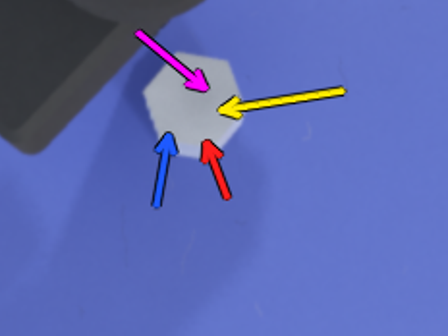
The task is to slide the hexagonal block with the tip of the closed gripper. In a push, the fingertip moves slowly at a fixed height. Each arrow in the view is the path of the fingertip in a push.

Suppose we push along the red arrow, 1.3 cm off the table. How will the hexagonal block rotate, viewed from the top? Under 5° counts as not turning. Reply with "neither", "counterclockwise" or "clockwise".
neither
